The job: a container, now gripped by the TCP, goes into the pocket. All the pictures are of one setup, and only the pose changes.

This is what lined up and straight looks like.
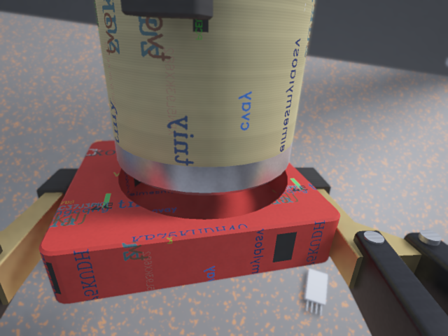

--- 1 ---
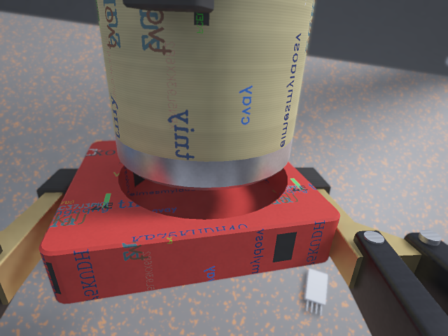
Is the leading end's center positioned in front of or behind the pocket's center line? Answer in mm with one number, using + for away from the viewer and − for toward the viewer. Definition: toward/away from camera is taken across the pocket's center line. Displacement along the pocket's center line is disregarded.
+1

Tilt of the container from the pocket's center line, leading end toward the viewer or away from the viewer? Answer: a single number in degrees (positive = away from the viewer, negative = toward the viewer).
0
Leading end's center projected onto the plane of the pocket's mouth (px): [205, 168]
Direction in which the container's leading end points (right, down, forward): [-0.04, 0.89, 0.45]

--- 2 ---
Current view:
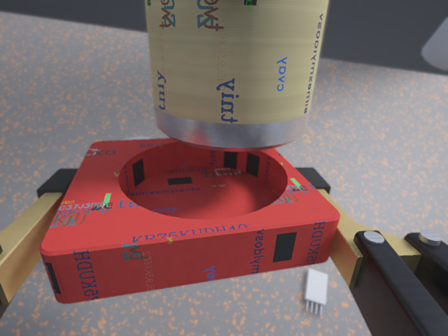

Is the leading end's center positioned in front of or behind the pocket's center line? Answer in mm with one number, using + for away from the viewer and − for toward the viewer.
+16

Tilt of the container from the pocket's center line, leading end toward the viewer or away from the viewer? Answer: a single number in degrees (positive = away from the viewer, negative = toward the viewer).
0
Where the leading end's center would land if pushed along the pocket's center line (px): [229, 152]
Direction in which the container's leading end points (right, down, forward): [-0.03, 0.89, 0.45]

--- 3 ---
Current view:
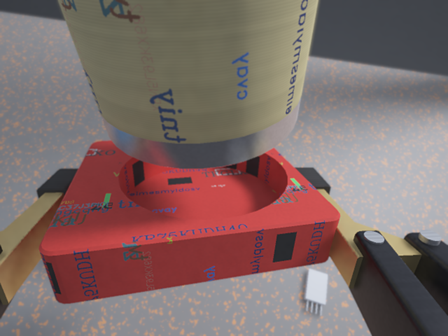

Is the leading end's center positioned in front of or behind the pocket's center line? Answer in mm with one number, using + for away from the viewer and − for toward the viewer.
-3

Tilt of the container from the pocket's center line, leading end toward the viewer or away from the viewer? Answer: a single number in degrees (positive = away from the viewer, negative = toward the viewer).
+15
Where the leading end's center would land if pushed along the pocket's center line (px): [202, 173]
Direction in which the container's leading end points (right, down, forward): [0.02, 0.74, 0.67]

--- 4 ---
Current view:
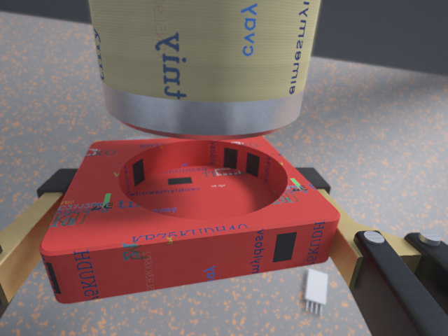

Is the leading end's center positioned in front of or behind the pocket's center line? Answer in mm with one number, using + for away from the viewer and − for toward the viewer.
-3

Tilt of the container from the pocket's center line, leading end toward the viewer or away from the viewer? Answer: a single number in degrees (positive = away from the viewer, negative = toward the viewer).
+1
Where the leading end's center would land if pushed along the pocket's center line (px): [204, 173]
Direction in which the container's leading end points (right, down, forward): [-0.05, 0.88, 0.47]

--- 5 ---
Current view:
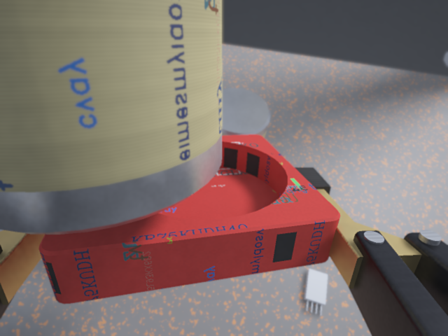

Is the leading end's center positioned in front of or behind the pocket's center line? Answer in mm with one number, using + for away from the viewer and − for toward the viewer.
-20

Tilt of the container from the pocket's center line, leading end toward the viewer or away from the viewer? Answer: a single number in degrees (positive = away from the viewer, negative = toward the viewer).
-1
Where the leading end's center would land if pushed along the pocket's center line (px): [115, 209]
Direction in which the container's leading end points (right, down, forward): [0.00, 0.90, 0.44]

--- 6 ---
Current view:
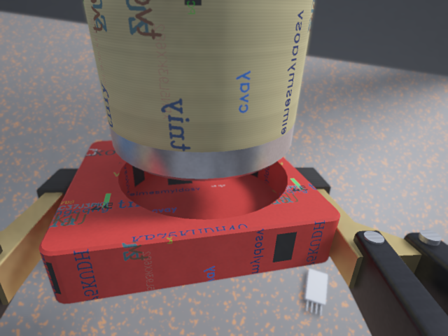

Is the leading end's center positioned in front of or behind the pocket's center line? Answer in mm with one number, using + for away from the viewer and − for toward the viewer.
0

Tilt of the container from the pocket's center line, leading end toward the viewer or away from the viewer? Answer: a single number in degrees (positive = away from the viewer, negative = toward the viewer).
+4
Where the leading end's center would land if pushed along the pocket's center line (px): [203, 170]
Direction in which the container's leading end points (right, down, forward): [-0.02, 0.86, 0.51]

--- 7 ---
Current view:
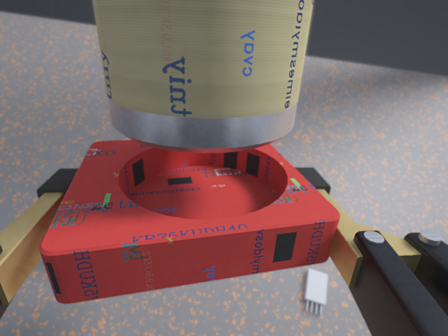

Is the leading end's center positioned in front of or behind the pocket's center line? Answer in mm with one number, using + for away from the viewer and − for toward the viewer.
0

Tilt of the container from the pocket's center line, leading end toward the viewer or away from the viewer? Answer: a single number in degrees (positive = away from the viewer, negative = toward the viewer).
0
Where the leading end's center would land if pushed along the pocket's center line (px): [203, 169]
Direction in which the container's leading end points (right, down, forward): [-0.04, 0.89, 0.45]
